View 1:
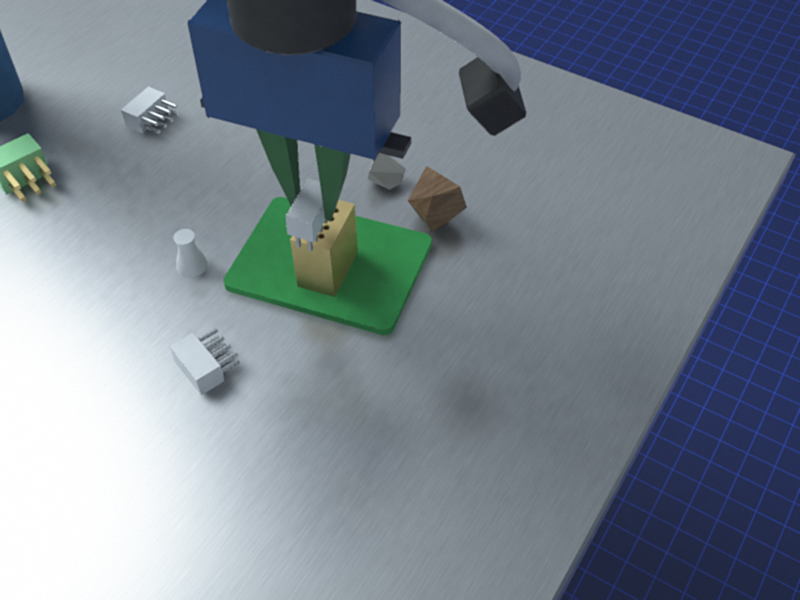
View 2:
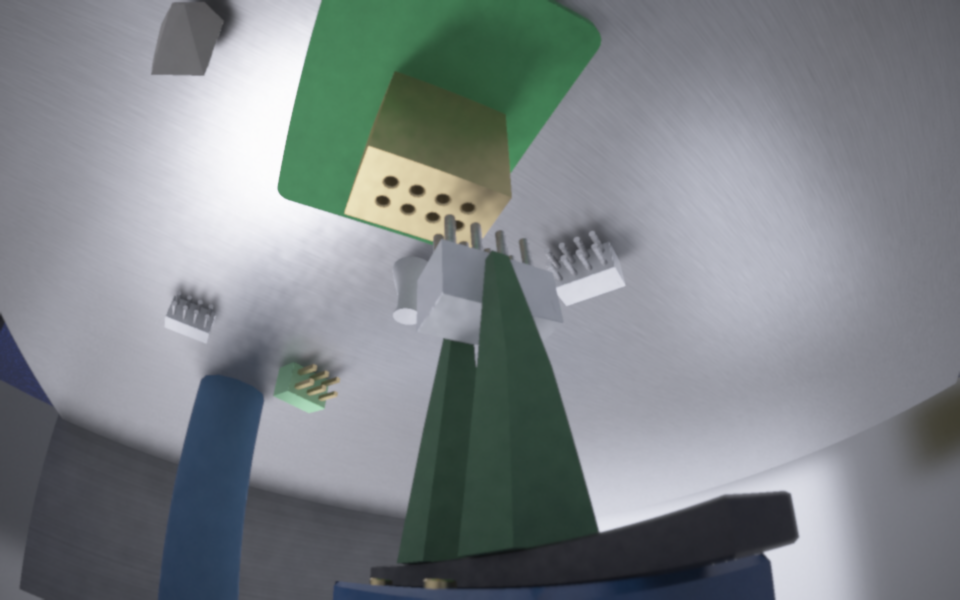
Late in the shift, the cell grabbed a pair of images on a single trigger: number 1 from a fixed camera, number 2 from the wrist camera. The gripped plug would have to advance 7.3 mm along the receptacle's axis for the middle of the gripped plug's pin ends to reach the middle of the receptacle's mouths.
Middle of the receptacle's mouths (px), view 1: [322, 221]
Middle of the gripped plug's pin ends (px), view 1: [312, 233]
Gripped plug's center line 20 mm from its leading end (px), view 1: [310, 212]
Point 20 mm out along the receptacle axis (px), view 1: [320, 199]
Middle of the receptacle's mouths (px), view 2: [425, 204]
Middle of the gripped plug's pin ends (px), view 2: [481, 239]
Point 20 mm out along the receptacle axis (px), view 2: [418, 255]
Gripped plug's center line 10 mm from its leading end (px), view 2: [484, 264]
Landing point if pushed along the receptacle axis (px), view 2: [481, 221]
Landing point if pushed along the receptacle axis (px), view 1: [313, 241]

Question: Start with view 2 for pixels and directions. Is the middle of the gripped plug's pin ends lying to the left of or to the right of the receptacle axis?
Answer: Right

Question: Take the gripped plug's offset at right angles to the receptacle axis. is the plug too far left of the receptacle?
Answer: no

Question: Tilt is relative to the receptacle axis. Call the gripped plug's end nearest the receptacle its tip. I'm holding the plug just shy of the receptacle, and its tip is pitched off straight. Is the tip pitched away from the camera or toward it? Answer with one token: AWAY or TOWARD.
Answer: AWAY

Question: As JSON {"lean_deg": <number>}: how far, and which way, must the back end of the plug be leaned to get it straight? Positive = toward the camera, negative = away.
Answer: {"lean_deg": -3}

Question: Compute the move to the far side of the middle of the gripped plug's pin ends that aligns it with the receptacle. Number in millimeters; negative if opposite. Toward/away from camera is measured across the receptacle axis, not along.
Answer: -6
